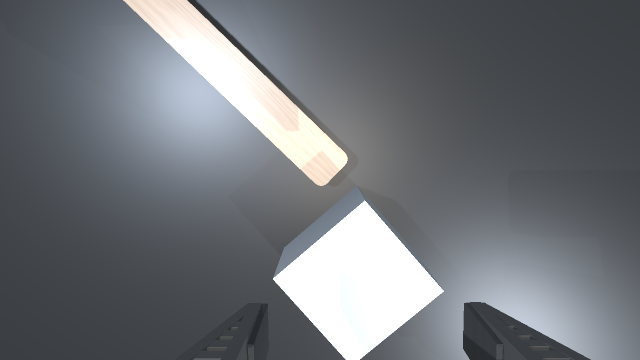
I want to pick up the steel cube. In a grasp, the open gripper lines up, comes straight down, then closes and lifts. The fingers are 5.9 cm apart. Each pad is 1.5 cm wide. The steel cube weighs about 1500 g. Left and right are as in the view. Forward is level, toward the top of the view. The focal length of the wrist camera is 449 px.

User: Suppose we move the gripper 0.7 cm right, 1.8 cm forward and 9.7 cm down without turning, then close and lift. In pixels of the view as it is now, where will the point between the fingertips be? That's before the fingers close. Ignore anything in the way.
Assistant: (363, 209)

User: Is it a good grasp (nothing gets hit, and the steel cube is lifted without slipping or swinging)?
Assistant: No.

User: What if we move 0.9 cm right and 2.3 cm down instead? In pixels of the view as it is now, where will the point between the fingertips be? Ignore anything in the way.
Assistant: (384, 297)

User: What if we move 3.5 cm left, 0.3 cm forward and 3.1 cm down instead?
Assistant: (265, 281)
